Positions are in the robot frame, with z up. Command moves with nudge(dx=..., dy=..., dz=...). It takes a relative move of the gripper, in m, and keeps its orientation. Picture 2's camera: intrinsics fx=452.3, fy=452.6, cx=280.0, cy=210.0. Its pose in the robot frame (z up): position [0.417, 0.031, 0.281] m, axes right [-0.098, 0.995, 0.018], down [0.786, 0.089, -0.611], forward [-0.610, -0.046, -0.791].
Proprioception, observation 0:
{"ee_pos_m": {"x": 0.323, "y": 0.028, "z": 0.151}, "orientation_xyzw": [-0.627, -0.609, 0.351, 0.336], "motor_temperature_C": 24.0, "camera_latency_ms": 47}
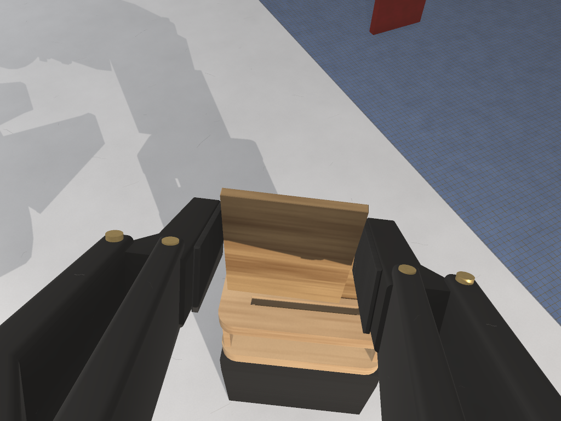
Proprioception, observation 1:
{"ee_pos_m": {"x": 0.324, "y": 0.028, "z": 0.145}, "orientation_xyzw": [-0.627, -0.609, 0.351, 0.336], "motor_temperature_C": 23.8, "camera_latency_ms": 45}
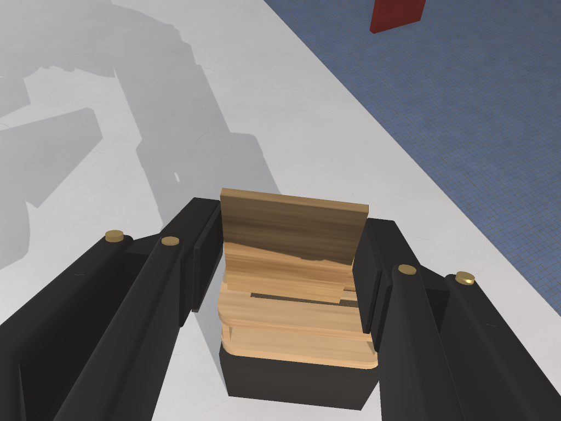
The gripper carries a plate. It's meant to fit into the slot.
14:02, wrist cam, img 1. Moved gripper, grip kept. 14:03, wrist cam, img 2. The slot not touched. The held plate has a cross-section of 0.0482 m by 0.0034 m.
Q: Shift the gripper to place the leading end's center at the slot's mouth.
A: nudge(dx=0.001, dy=0.011, dz=-0.001)
